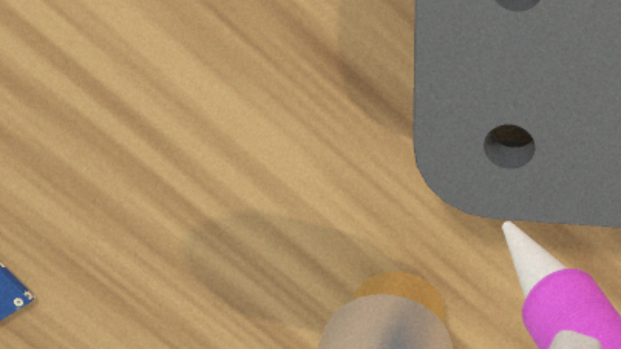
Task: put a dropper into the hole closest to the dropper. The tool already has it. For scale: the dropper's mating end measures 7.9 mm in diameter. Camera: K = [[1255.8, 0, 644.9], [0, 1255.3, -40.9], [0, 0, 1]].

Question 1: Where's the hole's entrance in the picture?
(509, 146)
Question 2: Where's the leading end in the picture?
(507, 226)
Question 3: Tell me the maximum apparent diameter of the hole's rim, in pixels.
52 px
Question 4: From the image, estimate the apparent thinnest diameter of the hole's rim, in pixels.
44 px
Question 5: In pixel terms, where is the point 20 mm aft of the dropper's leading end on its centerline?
(560, 304)
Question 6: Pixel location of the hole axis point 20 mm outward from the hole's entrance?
(496, 212)
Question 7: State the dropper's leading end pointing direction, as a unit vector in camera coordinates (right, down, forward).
[-0.43, -0.33, 0.84]
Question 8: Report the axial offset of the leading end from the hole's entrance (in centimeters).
3.76 cm
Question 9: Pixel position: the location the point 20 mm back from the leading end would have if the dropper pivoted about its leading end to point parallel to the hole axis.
(490, 316)
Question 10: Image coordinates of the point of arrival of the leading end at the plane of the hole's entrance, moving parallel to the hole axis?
(531, 98)
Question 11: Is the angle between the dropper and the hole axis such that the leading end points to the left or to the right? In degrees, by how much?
Left, 25 degrees
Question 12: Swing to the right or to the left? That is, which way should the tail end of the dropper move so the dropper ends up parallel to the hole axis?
Left
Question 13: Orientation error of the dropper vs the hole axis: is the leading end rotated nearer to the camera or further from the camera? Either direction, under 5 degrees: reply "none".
Further
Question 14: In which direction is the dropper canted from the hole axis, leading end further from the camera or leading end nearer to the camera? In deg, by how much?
Further, 7 degrees
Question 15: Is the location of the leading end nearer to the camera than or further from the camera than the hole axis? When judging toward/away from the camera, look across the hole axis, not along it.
Nearer
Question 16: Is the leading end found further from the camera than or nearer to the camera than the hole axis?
Nearer
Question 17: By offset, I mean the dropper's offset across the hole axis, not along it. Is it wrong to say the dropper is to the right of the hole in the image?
No
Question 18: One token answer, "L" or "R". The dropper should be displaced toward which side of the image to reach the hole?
L
